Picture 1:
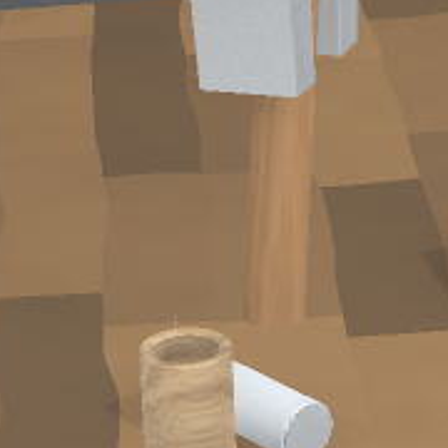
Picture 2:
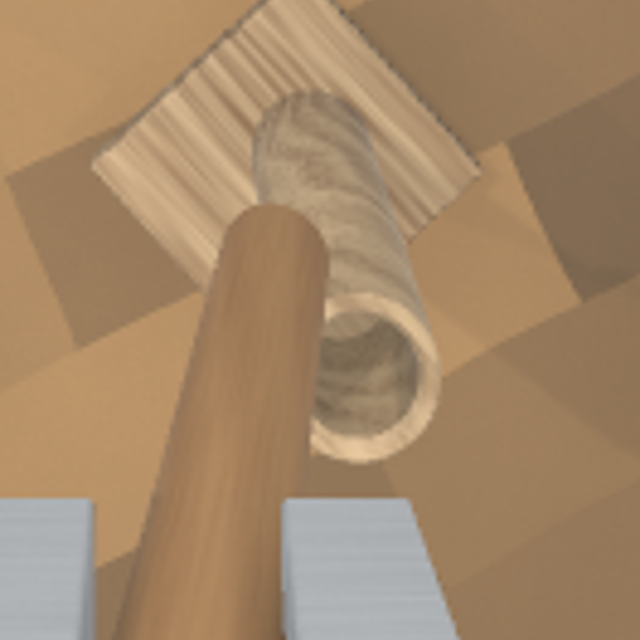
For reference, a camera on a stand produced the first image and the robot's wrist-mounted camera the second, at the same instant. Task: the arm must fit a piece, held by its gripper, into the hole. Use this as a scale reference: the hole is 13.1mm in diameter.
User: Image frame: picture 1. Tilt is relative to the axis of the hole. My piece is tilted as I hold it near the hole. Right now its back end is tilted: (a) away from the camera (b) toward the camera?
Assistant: a
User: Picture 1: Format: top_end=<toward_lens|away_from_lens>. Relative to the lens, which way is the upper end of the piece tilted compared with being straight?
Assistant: top_end=away_from_lens
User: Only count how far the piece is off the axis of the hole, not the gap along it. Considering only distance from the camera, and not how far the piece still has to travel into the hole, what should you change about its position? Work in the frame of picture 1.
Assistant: Move it closer to the camera
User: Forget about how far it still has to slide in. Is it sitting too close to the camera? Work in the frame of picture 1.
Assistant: No
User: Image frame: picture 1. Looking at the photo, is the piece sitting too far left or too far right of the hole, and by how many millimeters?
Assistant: Too far right, 16.9 mm
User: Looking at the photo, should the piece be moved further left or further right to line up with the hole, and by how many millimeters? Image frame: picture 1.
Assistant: Further left, 16.9 mm
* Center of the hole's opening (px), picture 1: (185,346)
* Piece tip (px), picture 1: (273,319)
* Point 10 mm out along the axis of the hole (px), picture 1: (183,299)
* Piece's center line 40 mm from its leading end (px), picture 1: (282,112)
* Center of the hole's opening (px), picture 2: (359,379)
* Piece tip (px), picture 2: (274,259)
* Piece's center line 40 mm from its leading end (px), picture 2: (222,530)
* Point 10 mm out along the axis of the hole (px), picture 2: (372,441)
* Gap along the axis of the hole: 3.7 mm
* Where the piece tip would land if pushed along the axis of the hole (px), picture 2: (272,241)
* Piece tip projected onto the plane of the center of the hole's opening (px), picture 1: (274,336)
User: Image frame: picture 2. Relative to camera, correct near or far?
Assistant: Far
